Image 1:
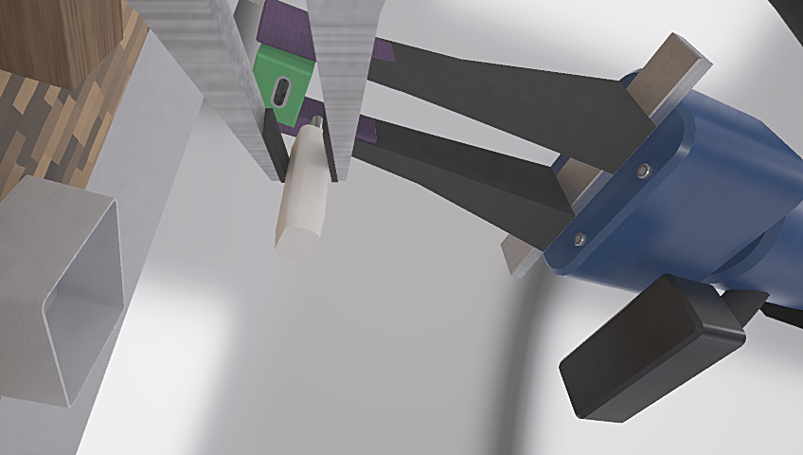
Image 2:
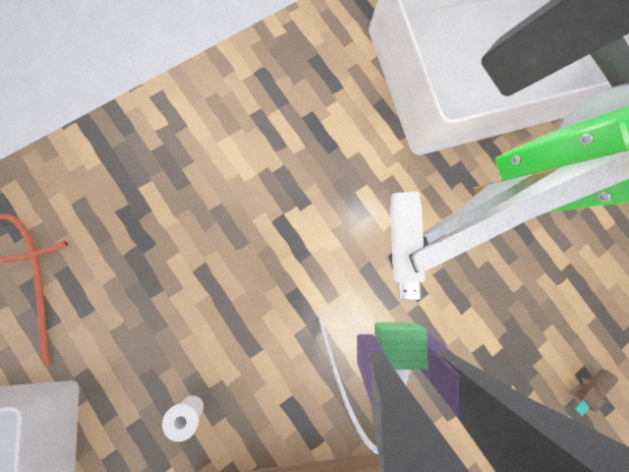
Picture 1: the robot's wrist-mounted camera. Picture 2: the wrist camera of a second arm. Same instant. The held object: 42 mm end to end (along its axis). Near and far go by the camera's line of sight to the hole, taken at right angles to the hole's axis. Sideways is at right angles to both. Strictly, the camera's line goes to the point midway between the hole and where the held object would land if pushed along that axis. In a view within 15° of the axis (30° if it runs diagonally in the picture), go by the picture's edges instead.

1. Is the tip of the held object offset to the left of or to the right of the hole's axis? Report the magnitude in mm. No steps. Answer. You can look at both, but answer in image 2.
3.5 mm right
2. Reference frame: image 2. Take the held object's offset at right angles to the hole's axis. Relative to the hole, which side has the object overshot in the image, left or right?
Right
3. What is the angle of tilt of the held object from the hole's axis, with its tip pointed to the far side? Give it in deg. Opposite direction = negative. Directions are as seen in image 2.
3
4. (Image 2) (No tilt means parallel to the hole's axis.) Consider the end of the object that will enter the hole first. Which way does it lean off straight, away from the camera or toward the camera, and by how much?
Away from the camera, 3°
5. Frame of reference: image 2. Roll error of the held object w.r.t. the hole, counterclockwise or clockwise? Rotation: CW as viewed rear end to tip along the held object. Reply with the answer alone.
Clockwise
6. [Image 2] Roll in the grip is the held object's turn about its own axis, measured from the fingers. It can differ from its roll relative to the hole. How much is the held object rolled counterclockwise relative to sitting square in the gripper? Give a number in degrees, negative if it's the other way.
-26
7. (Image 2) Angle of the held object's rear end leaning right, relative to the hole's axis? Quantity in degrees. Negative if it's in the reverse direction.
-1
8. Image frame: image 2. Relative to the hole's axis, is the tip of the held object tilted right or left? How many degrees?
1° right
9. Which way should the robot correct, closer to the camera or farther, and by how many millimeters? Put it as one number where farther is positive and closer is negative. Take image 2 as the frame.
+10.0 mm
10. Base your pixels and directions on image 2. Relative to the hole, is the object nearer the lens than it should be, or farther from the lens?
Nearer
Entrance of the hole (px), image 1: (281, 92)
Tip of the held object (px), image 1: (313, 127)
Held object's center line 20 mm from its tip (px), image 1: (306, 176)
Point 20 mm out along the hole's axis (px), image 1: (267, 131)
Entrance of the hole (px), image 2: (401, 325)
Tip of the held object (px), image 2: (409, 299)
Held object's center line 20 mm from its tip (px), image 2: (407, 248)
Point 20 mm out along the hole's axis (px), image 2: (400, 277)
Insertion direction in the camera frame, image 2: [0.00, 0.99, -0.10]
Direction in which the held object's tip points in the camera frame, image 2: [0.03, 1.00, -0.06]
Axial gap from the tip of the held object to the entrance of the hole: 12.0 mm
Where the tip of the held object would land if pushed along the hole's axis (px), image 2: (410, 330)
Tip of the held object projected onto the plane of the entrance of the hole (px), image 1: (318, 104)
